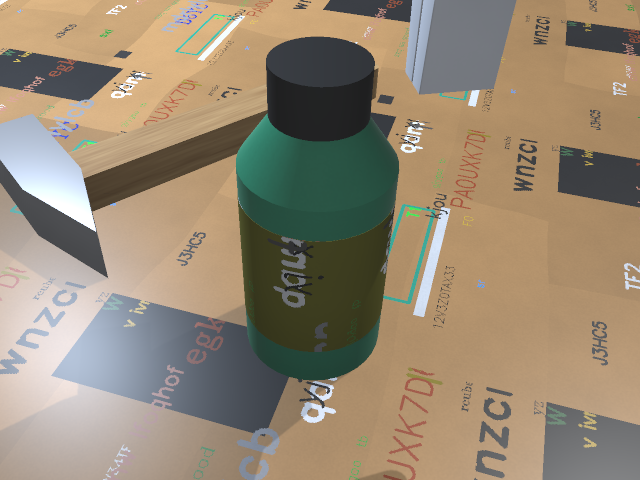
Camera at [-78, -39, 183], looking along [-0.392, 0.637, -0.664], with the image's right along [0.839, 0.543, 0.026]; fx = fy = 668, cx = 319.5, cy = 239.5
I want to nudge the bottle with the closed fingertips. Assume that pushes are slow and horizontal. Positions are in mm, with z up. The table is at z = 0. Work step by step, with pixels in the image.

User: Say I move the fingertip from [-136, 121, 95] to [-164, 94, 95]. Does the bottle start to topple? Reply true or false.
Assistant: Center of mass: [315, 233]
Path: [448, 79] to [312, 90]
The push is 95 mm up, and the edge of the base is 23 mm past the center of mass.
Tipping takes table friction over about 0.2, and most tables have more.
Answer: true
